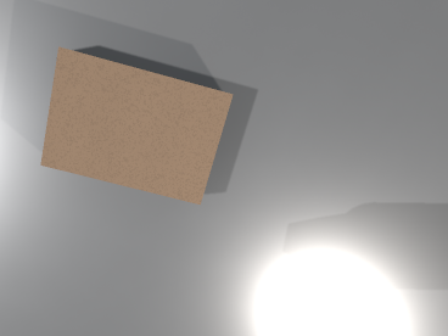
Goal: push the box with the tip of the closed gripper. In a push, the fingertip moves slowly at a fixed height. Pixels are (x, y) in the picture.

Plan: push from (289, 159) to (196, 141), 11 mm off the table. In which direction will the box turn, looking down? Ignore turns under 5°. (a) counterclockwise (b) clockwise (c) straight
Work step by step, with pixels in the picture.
In the picture, it goes mostly left.
The center of mass is at (134, 129).
The push's line passes through the center of mass.
Pushing left, through the center of mass, slides it with almost no turn.
Answer: c
